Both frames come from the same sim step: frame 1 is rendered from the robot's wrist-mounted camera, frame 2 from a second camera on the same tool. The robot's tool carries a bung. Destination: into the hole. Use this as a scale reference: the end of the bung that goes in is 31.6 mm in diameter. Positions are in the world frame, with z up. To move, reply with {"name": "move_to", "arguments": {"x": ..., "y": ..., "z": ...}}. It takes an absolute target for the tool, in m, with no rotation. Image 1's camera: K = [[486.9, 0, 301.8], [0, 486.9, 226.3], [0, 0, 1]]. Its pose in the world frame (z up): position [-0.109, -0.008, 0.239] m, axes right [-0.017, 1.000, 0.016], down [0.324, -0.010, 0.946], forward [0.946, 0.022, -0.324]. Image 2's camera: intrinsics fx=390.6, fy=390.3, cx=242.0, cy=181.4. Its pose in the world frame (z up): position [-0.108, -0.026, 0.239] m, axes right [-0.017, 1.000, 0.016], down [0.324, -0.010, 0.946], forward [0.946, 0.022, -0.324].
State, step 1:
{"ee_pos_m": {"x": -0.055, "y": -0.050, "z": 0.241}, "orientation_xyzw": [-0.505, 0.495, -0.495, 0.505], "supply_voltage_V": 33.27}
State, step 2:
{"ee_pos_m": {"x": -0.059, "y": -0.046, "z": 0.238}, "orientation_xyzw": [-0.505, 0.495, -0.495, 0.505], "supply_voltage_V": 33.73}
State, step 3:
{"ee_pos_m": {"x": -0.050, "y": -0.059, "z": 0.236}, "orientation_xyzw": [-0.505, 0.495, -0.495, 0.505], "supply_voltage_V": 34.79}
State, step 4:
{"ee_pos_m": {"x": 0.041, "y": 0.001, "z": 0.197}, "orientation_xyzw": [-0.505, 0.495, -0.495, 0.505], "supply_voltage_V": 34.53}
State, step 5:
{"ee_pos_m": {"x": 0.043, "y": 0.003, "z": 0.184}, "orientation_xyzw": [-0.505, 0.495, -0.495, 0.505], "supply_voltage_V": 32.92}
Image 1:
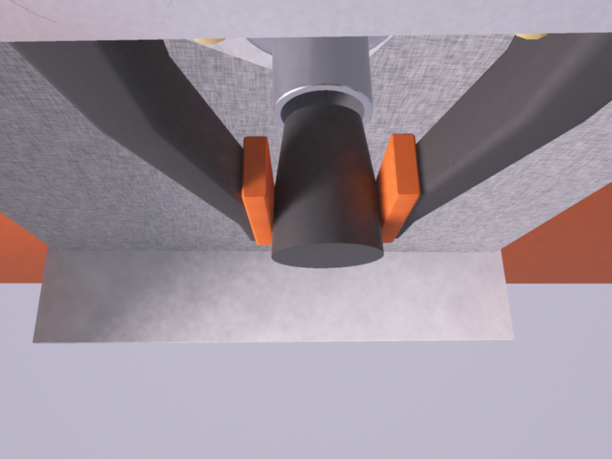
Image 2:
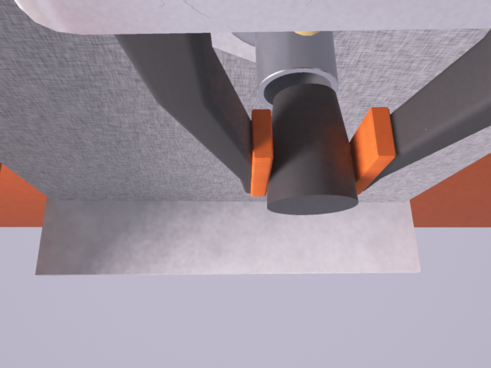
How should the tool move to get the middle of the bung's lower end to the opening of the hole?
{"name": "move_to", "arguments": {"x": 0.066, "y": 0.005, "z": 0.166}}

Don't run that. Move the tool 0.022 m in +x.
{"name": "move_to", "arguments": {"x": 0.065, "y": 0.003, "z": 0.184}}

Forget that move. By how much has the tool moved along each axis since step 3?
{"x": 0.093, "y": 0.062, "z": -0.052}
